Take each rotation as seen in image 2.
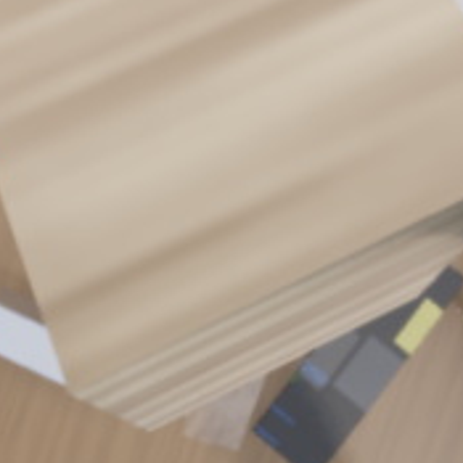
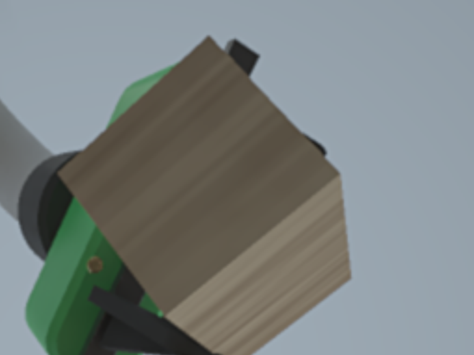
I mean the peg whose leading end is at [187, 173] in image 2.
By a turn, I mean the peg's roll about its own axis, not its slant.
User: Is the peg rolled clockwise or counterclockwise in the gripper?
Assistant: Clockwise
